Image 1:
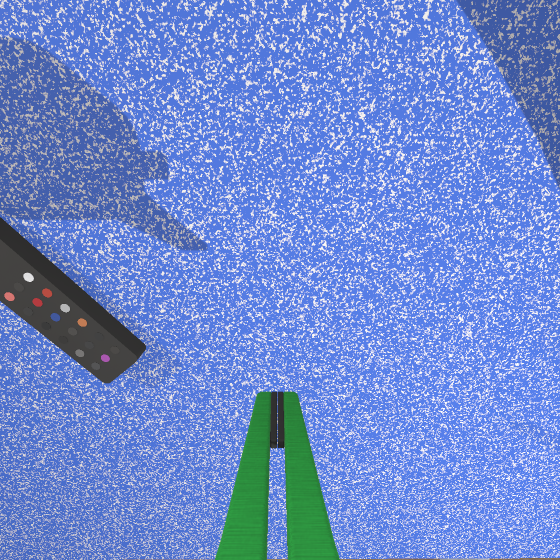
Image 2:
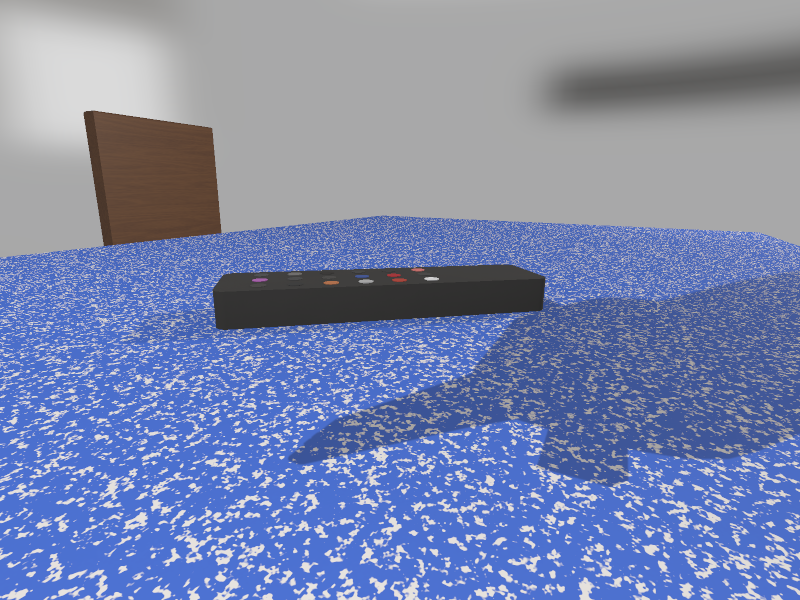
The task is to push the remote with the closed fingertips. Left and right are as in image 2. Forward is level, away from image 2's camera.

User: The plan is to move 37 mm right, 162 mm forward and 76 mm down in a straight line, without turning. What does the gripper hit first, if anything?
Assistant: Nothing
